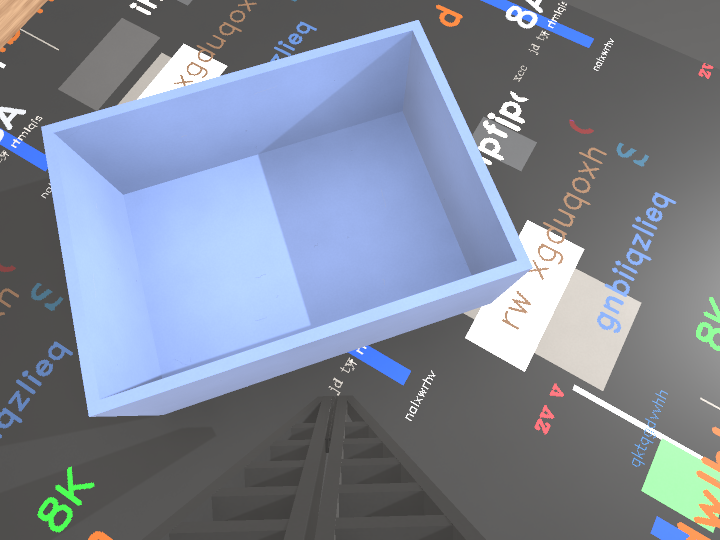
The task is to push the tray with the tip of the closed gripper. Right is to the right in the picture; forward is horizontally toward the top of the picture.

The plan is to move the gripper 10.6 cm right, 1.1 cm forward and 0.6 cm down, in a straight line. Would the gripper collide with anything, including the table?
No
